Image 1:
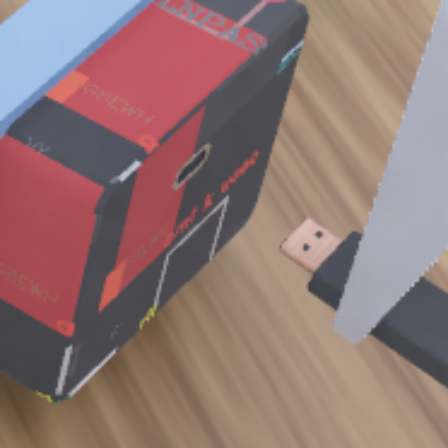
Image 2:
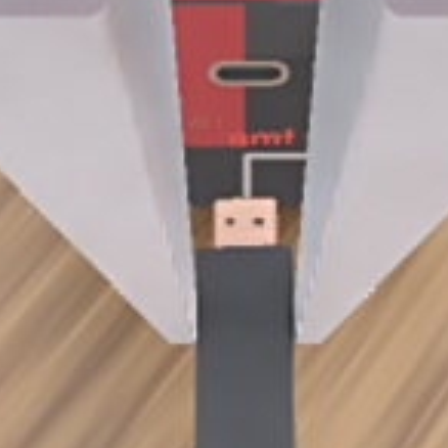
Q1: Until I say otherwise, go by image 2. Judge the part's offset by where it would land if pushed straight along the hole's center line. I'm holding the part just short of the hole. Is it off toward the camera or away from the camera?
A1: It's off away from the camera.
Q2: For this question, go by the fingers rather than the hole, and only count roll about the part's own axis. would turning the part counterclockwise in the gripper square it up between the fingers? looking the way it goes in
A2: no
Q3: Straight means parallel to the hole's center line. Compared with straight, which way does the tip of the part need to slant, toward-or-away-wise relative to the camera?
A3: Away from the camera
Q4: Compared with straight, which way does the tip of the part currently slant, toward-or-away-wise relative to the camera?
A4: Toward the camera
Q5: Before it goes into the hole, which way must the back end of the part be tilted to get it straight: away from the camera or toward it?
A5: The back end must be tilted 9° toward the camera.
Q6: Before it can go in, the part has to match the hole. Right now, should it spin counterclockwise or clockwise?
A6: clockwise
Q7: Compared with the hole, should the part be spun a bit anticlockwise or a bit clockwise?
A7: clockwise
